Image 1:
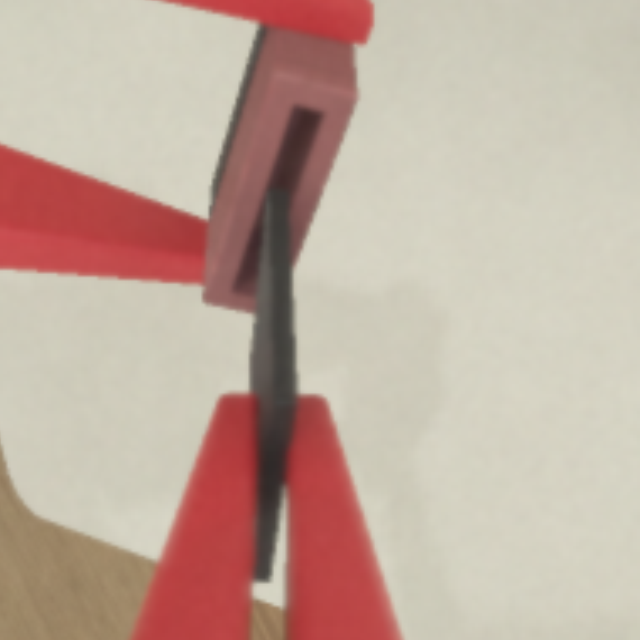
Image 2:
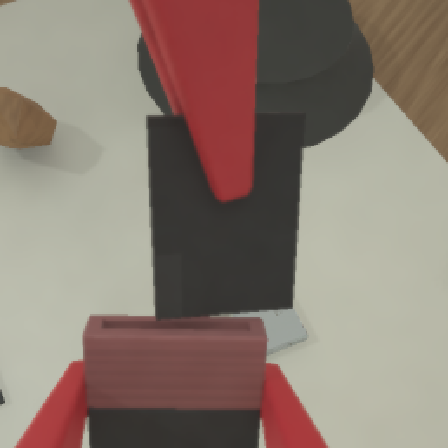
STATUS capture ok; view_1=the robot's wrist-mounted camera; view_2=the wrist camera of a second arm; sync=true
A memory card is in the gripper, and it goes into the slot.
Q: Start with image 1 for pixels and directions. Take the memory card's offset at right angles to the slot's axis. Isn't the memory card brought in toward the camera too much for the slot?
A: No

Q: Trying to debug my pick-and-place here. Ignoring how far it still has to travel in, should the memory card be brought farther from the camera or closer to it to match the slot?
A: Closer

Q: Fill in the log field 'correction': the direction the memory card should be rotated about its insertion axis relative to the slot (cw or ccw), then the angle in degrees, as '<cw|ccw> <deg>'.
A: cw 10.0

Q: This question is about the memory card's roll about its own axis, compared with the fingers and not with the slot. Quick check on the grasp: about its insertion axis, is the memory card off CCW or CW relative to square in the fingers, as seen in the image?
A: CW

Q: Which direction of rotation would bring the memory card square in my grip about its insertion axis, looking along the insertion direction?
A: Counterclockwise

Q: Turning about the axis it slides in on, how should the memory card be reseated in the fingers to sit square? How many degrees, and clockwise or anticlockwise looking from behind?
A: 4.7 degrees anticlockwise

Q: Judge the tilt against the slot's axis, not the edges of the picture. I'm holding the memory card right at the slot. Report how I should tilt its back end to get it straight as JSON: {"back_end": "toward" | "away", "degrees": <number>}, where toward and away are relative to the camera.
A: {"back_end": "away", "degrees": 2.0}

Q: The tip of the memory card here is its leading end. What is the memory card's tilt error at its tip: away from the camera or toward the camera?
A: The tip is off by 2.0° away from the camera.

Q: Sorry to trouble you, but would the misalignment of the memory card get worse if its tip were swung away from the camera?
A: Yes

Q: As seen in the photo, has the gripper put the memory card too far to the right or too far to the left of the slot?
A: It has put it too far to the left.

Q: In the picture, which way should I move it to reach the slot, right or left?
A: right

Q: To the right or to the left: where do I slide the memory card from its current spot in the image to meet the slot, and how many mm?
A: To the right, 0.7 mm
